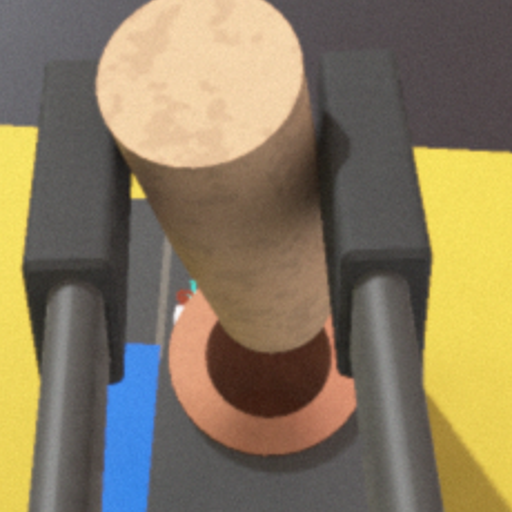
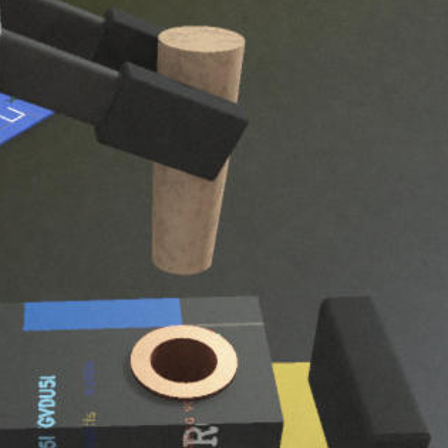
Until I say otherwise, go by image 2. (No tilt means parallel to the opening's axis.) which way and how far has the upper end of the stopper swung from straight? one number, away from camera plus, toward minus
+8.8°

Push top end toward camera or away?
toward

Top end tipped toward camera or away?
away

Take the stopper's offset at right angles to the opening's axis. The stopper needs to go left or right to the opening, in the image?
Right

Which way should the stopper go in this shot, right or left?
It should go right.

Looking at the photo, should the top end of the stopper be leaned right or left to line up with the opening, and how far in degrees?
Left, 2.1°
